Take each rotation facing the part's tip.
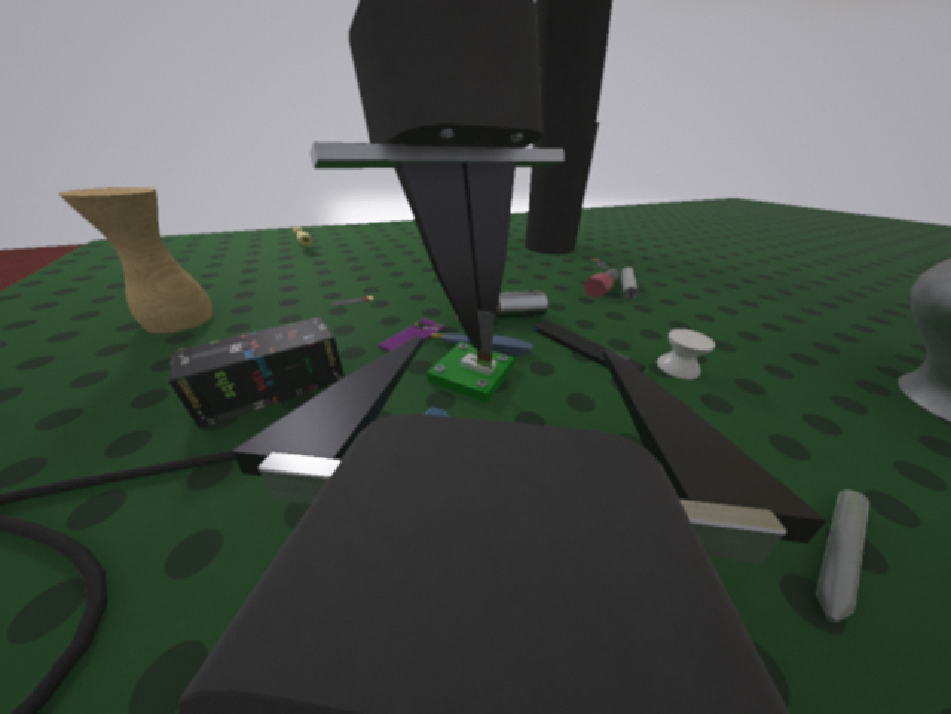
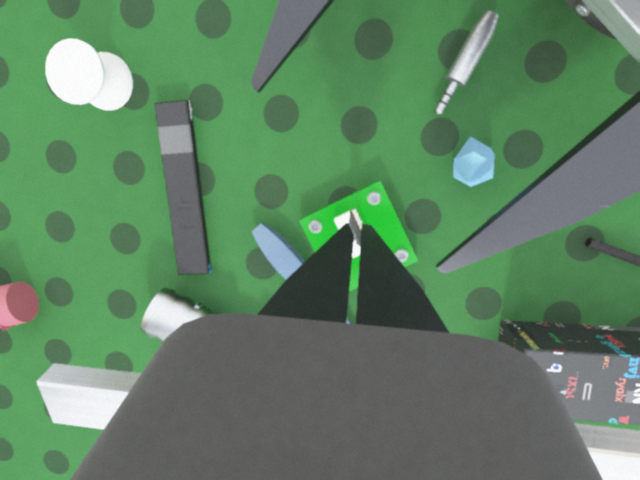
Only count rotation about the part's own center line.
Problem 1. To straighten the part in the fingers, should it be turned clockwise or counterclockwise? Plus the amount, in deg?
counterclockwise, 29°
